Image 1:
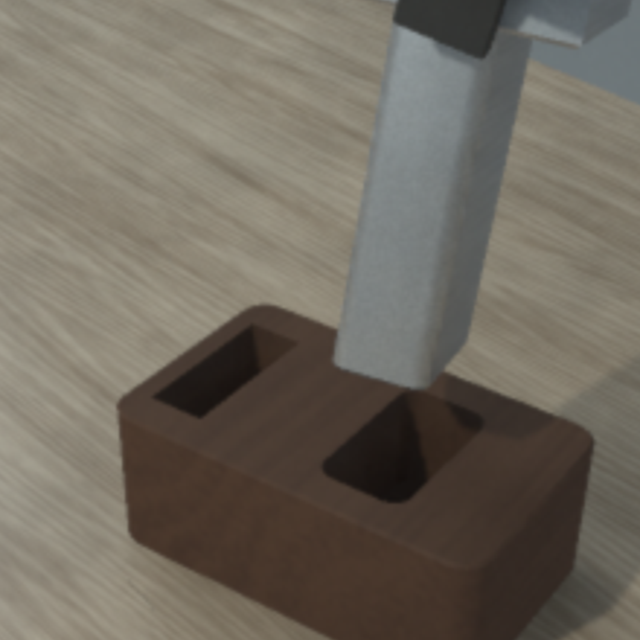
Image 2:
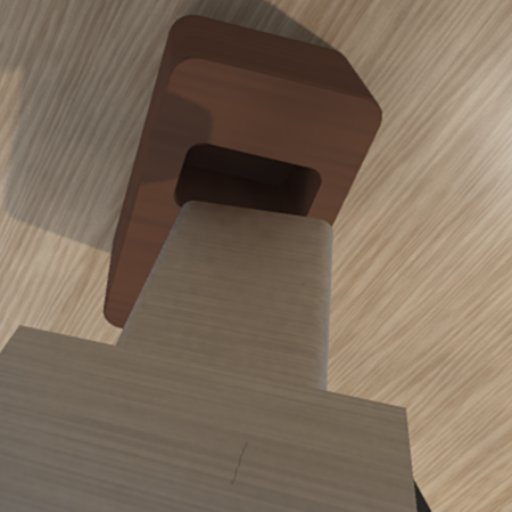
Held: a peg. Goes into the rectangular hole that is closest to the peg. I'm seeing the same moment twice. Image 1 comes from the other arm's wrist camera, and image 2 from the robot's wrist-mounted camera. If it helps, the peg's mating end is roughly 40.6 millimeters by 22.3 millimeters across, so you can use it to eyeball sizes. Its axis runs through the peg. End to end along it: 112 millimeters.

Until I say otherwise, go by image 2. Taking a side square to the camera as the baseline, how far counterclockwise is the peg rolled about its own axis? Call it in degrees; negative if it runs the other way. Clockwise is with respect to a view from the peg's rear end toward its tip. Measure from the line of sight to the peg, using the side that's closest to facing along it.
7

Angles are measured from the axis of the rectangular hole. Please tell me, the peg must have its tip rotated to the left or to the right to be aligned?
To the left.

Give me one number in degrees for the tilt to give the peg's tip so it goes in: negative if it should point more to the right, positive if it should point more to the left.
+13°

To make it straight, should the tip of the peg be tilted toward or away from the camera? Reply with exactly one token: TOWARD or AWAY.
TOWARD

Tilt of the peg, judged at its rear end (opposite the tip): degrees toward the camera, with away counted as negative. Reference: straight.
7°

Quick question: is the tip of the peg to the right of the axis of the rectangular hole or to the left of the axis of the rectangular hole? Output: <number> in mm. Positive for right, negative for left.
-1.1

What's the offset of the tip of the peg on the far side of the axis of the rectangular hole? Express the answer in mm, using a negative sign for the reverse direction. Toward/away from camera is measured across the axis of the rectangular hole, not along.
2.0

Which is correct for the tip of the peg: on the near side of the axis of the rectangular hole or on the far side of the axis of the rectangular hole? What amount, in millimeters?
2.0 mm to the far side

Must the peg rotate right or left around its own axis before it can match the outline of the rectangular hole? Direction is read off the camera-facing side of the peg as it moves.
right

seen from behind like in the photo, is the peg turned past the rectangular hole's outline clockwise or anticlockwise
anticlockwise
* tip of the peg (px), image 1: (402, 352)
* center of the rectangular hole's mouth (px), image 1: (405, 444)
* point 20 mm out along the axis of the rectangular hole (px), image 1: (409, 374)
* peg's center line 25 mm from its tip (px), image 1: (422, 248)
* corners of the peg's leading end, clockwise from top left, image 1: (331, 366), (385, 316), (467, 339), (421, 393)
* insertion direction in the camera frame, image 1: [-0.05, 0.77, 0.63]
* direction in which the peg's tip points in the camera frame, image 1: [-0.18, 0.88, 0.44]
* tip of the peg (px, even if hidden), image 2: (252, 243)
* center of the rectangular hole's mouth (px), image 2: (246, 189)
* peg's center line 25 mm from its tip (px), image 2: (239, 298)
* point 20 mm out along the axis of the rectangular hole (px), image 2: (253, 226)
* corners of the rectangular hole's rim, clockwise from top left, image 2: (190, 139), (326, 171), (298, 235), (169, 205)
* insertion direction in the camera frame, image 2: [0.05, -0.49, 0.87]
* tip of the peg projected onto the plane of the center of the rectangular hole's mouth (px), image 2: (243, 195)
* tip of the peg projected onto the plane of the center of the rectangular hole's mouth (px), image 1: (397, 440)
